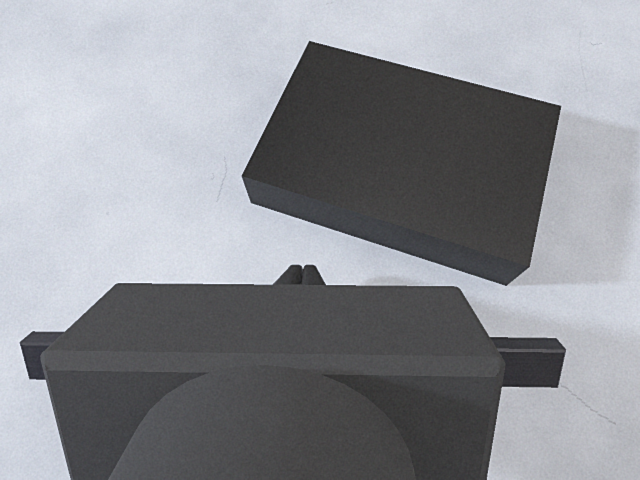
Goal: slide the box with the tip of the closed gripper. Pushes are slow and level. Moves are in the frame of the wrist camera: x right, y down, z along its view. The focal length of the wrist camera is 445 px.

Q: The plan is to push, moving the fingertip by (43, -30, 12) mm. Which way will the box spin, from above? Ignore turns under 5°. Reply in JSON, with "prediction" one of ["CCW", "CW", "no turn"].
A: {"prediction": "CCW"}
